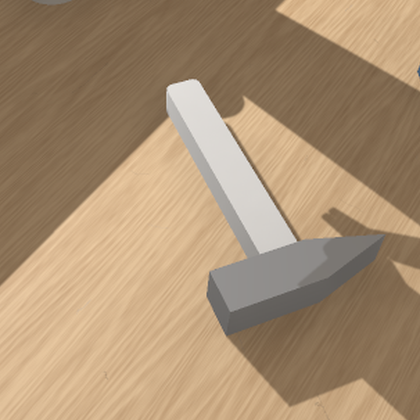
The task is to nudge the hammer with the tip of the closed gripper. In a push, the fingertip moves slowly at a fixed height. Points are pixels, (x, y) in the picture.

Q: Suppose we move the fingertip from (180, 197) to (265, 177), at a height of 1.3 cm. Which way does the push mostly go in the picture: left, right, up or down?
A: right

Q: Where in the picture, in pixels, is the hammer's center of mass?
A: (279, 269)

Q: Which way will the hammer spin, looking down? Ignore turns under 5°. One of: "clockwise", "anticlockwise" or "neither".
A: clockwise
